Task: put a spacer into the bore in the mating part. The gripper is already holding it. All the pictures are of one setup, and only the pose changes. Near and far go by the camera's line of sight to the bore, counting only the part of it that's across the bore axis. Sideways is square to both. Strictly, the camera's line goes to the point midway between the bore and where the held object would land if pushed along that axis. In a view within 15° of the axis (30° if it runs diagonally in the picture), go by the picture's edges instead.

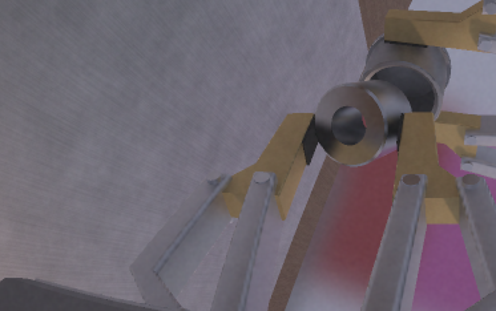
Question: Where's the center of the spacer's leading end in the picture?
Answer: x=377, y=117

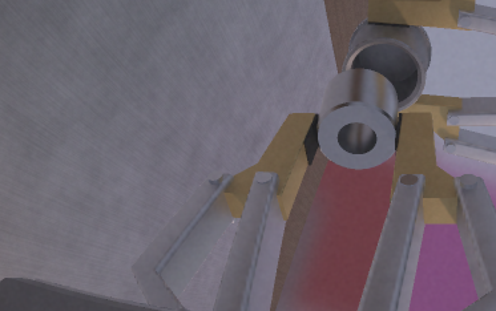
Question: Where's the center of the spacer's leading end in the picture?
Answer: x=360, y=101

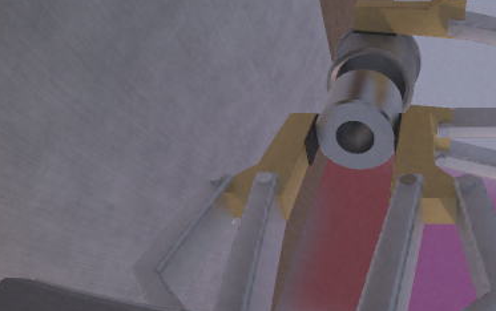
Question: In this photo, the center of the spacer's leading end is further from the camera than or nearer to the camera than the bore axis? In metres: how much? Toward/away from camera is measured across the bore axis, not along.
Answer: 0.000 m
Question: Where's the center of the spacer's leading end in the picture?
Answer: x=365, y=103

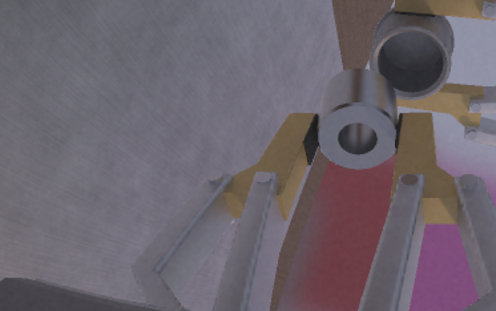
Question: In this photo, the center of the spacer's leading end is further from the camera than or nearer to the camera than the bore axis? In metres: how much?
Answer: 0.005 m further
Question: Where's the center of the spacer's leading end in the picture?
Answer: x=359, y=101

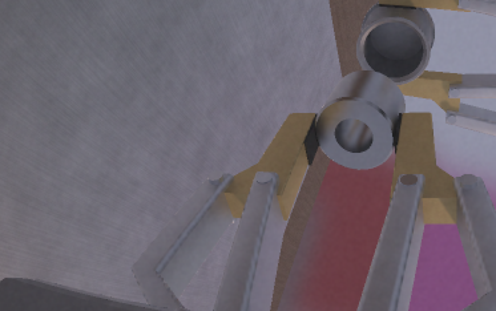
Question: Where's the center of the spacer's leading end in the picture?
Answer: x=368, y=105

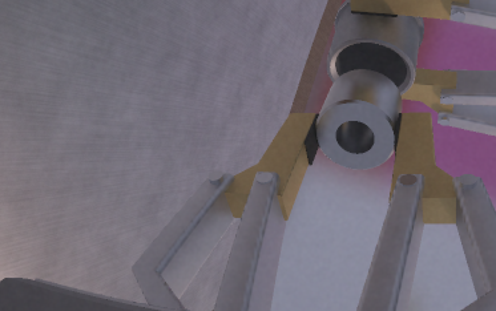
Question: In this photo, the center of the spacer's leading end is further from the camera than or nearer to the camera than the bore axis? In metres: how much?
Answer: 0.002 m further
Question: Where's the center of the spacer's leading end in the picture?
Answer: x=365, y=103

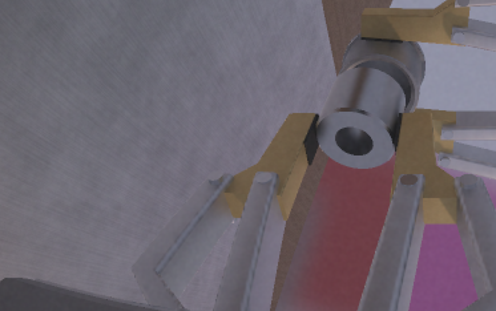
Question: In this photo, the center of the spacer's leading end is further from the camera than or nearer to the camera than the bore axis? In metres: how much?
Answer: 0.007 m nearer
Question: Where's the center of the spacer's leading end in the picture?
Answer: x=368, y=98

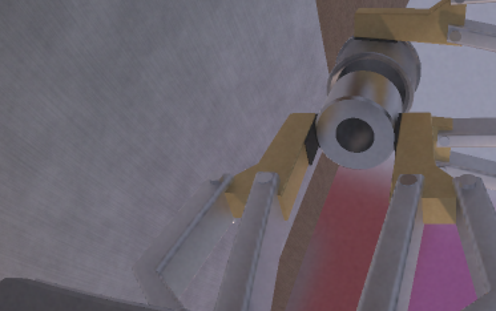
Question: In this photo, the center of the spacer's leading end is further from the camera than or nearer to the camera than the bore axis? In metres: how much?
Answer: 0.000 m
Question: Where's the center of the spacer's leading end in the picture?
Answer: x=365, y=105
